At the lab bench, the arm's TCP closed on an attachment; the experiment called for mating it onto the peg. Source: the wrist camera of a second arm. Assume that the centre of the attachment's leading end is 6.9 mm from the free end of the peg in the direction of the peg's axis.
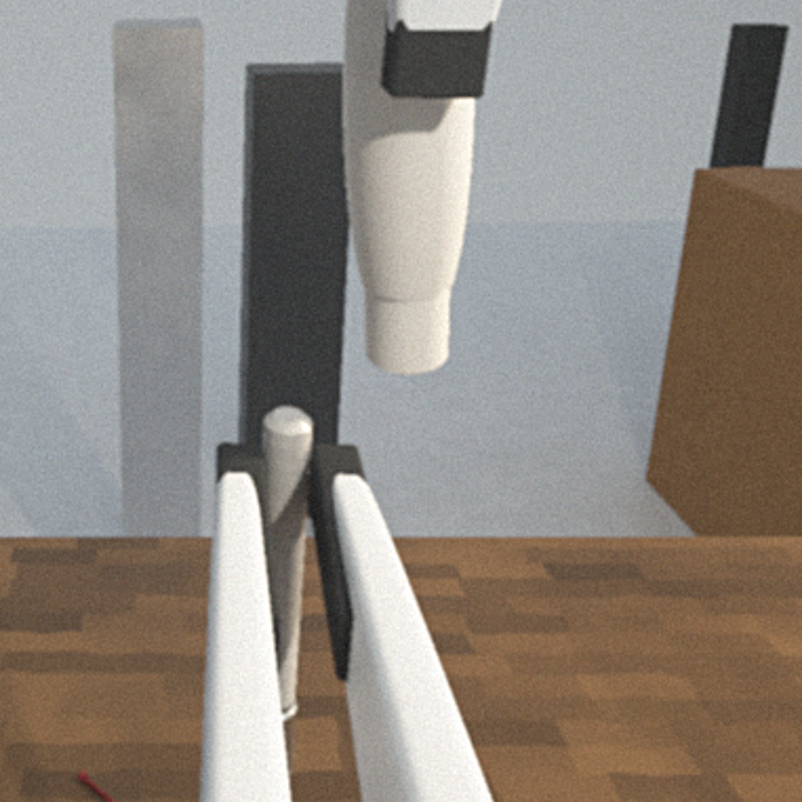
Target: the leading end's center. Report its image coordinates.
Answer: (405, 352)
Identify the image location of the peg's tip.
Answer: (288, 414)
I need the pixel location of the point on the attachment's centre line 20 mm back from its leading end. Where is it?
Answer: (406, 258)
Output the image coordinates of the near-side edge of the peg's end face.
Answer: (287, 421)
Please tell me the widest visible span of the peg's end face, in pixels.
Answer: 30
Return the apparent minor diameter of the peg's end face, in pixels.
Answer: 15
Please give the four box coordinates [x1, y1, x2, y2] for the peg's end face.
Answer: [273, 407, 303, 421]
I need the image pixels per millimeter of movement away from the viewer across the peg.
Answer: 2.8
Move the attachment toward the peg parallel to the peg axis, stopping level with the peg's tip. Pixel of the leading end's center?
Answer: (402, 385)
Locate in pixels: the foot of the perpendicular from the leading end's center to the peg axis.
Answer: (290, 380)
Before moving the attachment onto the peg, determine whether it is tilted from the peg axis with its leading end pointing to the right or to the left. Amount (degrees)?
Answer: 5° right
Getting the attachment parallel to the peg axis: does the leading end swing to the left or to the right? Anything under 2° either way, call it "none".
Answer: Left
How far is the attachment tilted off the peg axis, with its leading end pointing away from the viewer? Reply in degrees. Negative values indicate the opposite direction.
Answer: 9
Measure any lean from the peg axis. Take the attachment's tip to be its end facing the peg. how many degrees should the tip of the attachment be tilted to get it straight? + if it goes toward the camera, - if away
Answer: +9°
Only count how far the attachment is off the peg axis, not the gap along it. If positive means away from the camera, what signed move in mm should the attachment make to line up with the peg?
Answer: -15.7 mm
